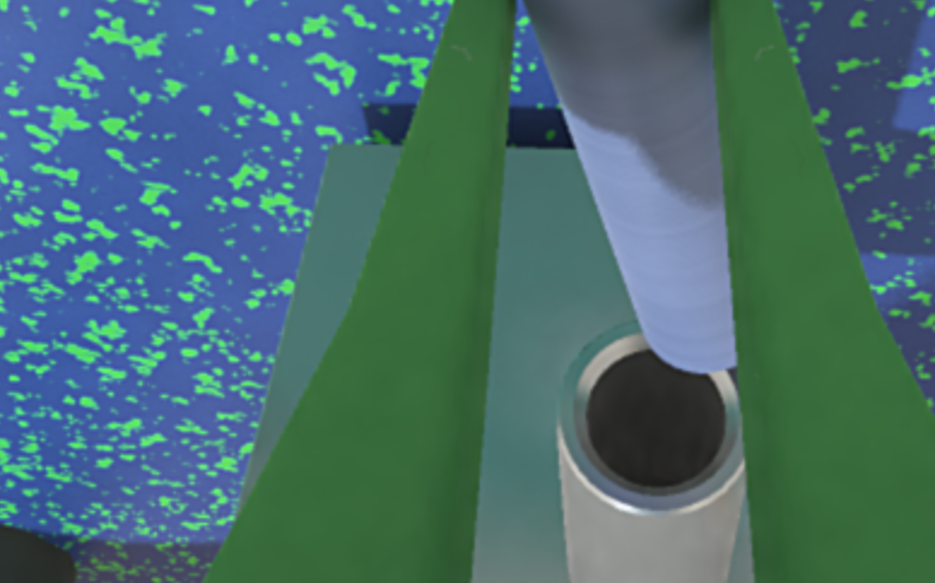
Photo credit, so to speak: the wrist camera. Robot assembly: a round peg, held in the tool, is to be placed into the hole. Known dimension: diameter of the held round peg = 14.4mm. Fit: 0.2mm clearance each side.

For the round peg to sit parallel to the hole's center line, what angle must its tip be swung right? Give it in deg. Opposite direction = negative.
-11
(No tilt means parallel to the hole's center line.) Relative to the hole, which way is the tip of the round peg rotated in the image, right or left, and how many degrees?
Right, 11 degrees
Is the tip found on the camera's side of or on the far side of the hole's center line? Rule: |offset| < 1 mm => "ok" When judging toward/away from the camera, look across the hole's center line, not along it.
far side
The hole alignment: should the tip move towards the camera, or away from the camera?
towards
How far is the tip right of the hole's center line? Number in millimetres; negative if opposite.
4.7
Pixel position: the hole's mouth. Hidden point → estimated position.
(656, 409)
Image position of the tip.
(709, 317)
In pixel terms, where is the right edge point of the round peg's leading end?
(757, 318)
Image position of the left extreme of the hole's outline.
(586, 401)
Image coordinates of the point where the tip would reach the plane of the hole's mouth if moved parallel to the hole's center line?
(707, 335)
